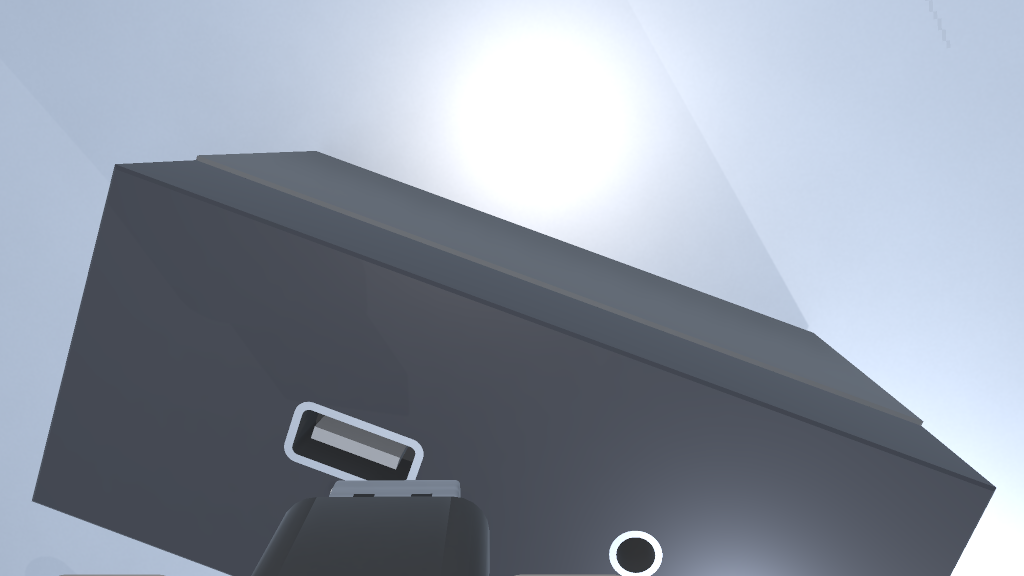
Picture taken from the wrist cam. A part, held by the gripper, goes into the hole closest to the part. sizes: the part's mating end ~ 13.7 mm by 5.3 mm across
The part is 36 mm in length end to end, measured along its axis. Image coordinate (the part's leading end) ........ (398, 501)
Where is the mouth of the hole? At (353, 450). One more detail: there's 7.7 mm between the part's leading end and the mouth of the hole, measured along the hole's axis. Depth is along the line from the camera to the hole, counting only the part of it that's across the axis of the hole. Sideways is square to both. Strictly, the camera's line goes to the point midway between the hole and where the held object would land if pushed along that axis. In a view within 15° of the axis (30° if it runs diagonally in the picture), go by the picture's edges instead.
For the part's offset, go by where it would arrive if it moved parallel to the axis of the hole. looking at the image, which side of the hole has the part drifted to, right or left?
right

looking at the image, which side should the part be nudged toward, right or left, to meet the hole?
left

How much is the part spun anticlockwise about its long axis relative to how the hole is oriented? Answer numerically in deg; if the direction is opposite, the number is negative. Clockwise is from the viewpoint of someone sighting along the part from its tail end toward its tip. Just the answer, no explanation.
19.6

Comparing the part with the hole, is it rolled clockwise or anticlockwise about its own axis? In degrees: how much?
19.6 degrees anticlockwise

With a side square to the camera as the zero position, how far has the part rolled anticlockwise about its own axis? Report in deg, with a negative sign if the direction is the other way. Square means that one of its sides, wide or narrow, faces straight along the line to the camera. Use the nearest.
15.8

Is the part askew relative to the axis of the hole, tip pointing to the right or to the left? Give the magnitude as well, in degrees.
5.1 degrees left

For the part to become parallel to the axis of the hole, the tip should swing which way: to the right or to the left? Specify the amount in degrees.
5.1 degrees right

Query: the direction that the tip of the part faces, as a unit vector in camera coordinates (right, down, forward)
[-0.01, -0.20, 0.98]

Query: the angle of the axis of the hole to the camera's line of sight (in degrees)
27.1

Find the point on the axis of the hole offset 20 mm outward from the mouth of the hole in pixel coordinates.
(295, 531)

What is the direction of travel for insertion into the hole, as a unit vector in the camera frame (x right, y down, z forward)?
[0.08, -0.18, 0.98]

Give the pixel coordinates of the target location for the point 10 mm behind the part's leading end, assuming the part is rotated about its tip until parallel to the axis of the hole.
(375, 547)

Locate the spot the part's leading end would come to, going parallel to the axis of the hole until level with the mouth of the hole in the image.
(412, 472)

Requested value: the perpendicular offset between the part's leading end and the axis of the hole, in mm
7.5
